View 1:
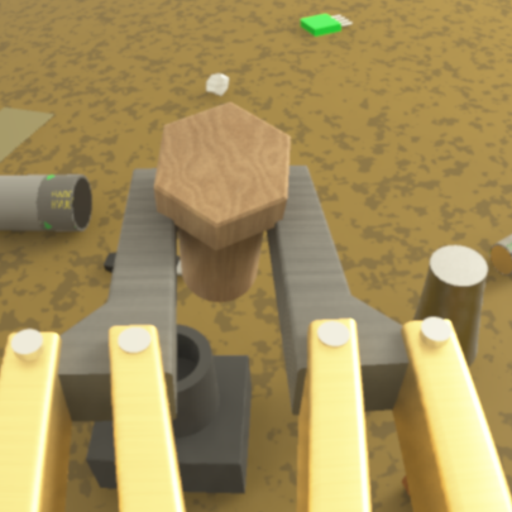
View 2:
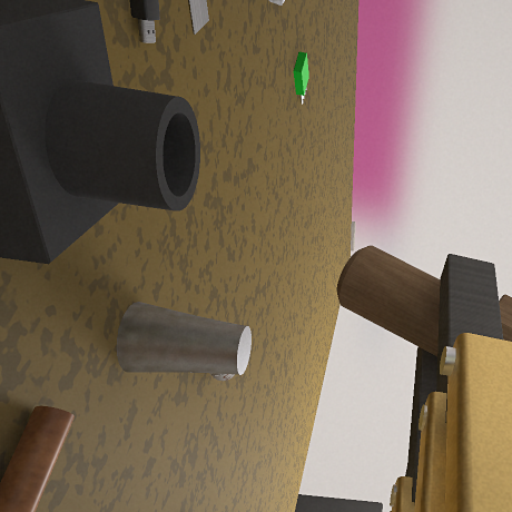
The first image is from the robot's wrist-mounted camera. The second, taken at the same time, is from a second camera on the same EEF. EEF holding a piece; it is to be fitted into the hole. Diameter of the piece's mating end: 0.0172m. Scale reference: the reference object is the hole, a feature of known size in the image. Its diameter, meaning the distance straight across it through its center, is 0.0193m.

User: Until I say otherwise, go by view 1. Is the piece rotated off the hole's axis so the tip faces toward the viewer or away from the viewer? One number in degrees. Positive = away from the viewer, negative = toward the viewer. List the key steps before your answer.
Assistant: If it were straight, the piece would be seen about 47° from end-on
It's seen about 23° from end-on
Its back end leans 47 - 23 = 24° toward the viewer, so its tip points away from the viewer
Answer: 24
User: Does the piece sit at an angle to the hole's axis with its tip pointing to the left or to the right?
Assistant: Left
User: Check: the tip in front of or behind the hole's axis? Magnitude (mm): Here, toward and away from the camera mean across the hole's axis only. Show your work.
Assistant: View 1: tip at [219, 270], hole at [166, 357]
View 2: tip at [351, 273], hole at [180, 155]
Let g be the gap along the axis, d the offset away from view 1's camera, and s the offset to the right in view 1
s ≈ 17.3 mm
In view 1 it looks 16.5 mm out along the axis: 0.65 g + 0.76 d - 0.05 s = 16.5
In view 2 it looks 40.0 mm out along the axis: 0.93 g + 0.29 d + 0.22 s = 40.0
Solving: g = 43.4 mm, d = -14.2 mm
Answer: In front, 14.2 mm
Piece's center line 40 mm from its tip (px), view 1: [223, 179]
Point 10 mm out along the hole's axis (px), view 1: [161, 335]
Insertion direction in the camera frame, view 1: [0.09, 0.71, 0.70]
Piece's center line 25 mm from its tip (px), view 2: [437, 317]
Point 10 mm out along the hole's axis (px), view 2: [223, 162]
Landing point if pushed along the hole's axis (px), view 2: [175, 248]
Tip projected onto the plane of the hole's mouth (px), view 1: [234, 383]
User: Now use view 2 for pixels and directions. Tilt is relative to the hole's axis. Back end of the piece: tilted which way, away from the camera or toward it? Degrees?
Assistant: Toward the camera, 17°
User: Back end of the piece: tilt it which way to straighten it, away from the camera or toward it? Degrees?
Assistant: Away from the camera, 17°
